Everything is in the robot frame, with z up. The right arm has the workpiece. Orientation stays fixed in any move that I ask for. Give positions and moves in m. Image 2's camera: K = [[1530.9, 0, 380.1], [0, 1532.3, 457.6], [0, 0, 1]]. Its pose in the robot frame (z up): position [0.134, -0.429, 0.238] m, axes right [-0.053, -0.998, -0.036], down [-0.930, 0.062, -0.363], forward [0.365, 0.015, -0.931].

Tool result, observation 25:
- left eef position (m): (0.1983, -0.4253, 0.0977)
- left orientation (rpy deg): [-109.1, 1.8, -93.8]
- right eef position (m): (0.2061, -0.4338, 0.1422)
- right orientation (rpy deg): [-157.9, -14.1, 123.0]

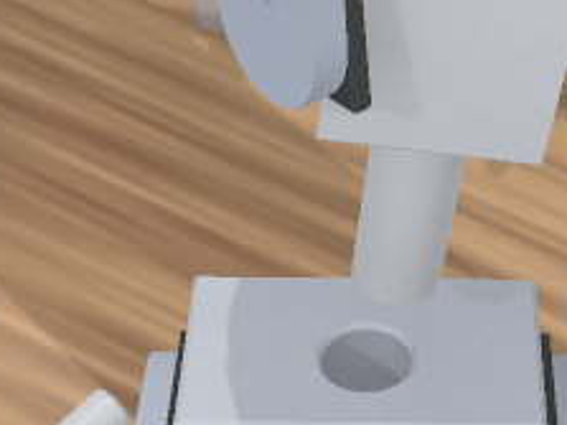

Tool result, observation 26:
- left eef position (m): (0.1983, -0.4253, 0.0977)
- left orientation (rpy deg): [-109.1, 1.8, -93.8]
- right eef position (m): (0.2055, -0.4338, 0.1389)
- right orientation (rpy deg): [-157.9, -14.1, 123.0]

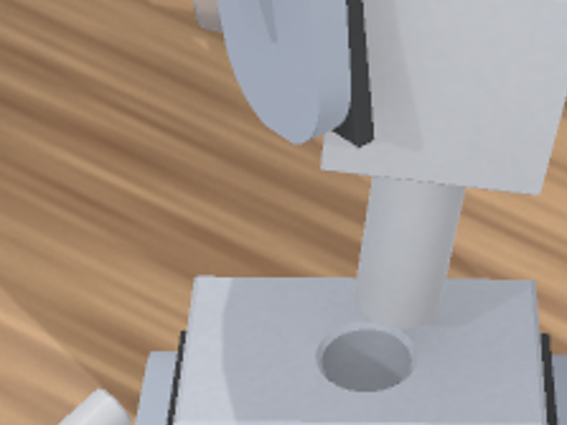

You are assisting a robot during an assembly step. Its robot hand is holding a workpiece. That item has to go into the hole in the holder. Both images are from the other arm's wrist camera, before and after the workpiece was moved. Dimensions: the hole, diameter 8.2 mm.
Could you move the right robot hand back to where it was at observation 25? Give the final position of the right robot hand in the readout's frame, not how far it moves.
(0.2061, -0.4338, 0.1422)
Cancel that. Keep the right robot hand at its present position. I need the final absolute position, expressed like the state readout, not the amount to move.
(0.2055, -0.4338, 0.1389)
